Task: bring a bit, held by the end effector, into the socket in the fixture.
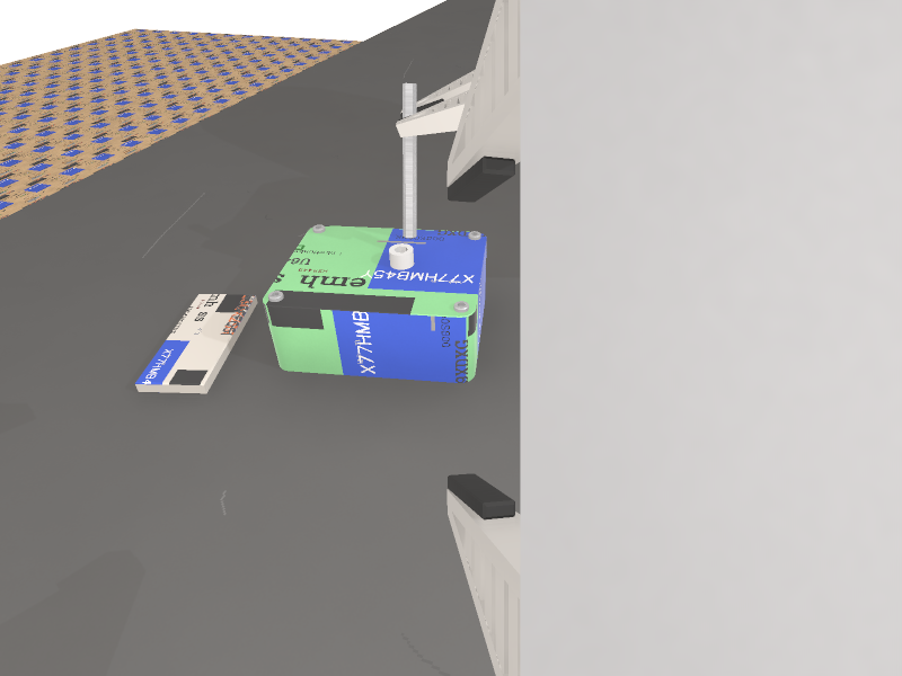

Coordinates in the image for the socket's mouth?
(401, 249)
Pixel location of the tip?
(409, 237)
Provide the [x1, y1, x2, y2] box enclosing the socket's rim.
[394, 246, 407, 252]
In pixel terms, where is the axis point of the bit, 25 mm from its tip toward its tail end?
(409, 177)
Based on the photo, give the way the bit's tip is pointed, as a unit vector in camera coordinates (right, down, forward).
[-0.02, 0.93, 0.37]
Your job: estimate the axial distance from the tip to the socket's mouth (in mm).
0.8
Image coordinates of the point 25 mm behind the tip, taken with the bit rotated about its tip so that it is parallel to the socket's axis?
(406, 182)
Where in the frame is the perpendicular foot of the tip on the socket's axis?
(400, 247)
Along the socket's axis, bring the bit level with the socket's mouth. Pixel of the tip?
(409, 238)
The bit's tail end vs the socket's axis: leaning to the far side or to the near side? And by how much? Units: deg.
16 degrees to the far side
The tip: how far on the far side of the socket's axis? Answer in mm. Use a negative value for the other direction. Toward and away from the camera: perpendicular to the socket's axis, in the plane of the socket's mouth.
8.8
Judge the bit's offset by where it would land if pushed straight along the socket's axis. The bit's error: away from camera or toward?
Away from the camera.
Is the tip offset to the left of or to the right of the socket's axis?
Right
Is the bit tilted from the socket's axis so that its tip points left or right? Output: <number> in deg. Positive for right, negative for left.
-4
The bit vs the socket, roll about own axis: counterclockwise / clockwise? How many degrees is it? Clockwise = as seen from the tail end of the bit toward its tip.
Unclear from this view: probably between 9 degrees clockwise and 31 degrees counterclockwise. A closer look or another angle would help.
